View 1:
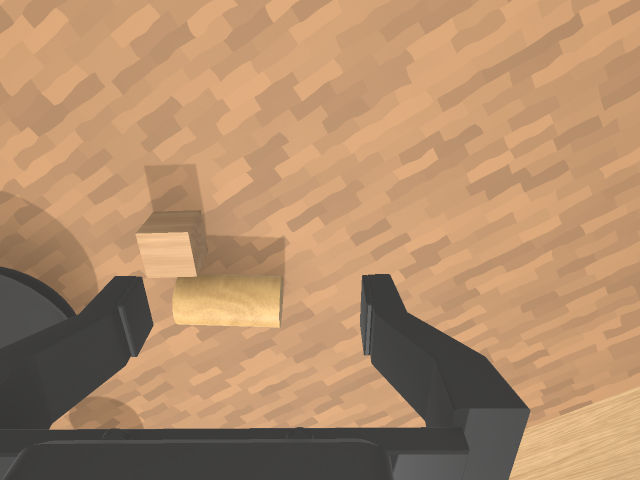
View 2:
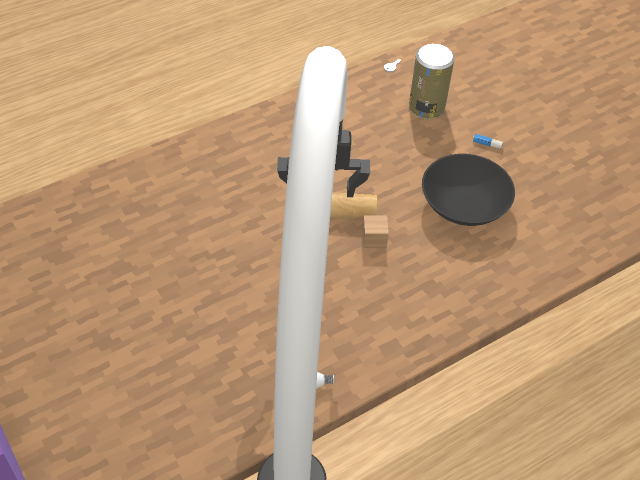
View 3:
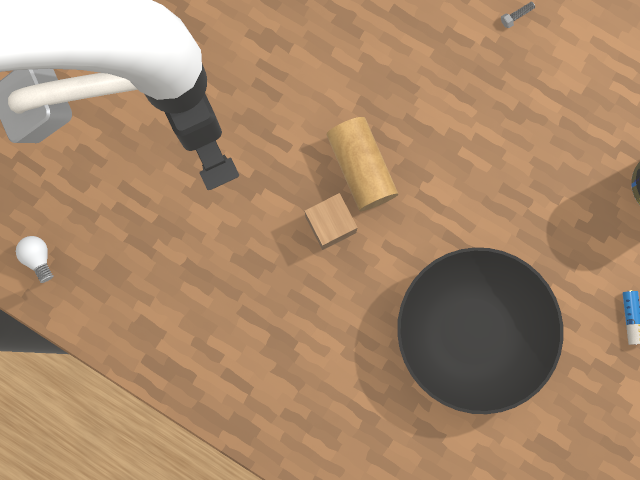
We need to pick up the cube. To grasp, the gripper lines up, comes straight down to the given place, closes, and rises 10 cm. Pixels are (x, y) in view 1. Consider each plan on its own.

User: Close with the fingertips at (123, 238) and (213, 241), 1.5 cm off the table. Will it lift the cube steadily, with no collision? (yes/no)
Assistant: yes

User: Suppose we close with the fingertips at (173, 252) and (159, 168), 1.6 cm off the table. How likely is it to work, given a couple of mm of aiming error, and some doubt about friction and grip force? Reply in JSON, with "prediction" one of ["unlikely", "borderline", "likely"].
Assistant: {"prediction": "unlikely"}

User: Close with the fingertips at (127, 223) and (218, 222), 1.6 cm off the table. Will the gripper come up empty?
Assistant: No.
